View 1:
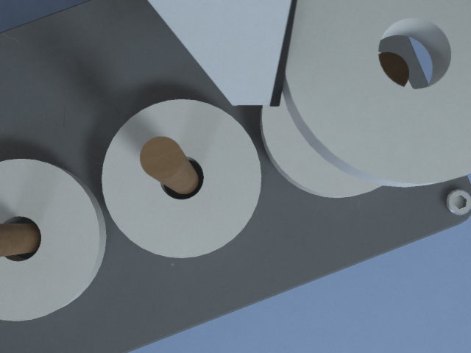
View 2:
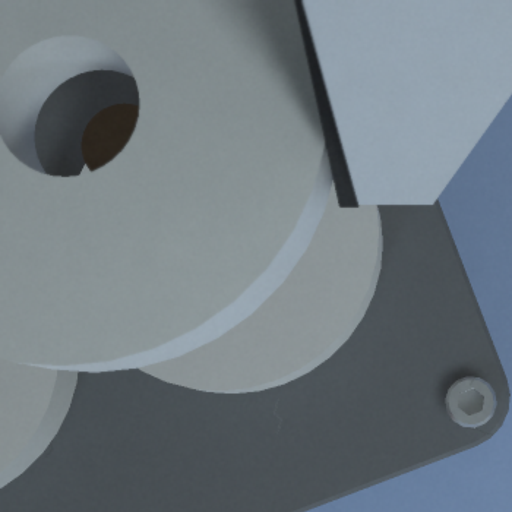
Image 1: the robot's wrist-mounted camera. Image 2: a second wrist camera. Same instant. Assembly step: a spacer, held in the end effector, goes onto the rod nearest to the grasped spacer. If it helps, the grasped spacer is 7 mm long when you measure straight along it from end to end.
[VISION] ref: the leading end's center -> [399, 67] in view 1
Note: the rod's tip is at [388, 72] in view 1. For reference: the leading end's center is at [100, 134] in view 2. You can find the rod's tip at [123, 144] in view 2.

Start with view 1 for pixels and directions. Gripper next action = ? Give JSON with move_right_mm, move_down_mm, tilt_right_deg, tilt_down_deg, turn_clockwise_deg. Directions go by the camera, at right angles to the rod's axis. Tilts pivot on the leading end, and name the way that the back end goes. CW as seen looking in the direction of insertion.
{"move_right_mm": 0.0, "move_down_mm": -0.9, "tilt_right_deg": 0, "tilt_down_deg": 0, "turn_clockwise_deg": 0}

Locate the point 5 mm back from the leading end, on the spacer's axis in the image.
[409, 57]

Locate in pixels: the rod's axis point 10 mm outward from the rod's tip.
[407, 53]

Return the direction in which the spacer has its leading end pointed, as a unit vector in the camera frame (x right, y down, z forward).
[0.00, 0.09, 1.00]

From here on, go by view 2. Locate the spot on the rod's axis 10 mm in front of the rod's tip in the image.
[82, 107]

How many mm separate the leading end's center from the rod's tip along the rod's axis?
5.8 mm

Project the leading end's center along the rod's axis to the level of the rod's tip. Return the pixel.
[123, 154]

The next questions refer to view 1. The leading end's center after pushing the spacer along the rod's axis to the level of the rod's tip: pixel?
[388, 77]
